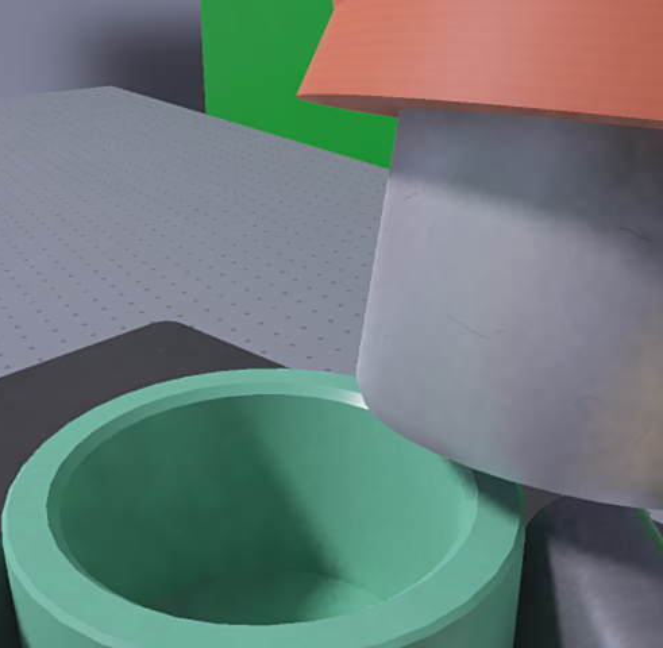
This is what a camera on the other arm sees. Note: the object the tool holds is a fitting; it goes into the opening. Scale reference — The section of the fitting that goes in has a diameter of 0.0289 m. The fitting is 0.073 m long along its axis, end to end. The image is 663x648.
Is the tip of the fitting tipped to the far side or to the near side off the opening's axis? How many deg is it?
near side, 12°

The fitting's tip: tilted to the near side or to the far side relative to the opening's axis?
near side

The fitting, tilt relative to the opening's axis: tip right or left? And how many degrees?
left, 8°

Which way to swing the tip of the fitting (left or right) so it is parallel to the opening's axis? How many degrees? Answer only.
right, 8°

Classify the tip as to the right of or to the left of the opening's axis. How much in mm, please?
right, 21 mm

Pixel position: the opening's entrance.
(259, 476)

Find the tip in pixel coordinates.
(552, 426)

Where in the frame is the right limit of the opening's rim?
(465, 491)

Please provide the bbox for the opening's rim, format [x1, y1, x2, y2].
[58, 386, 464, 614]

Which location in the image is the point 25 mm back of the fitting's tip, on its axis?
(634, 65)

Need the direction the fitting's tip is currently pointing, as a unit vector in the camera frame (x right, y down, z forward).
[-0.12, 0.96, 0.24]

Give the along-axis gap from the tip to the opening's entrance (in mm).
3 mm

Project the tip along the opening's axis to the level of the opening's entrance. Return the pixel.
(548, 466)

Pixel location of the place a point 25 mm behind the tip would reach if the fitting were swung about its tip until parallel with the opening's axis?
(594, 64)
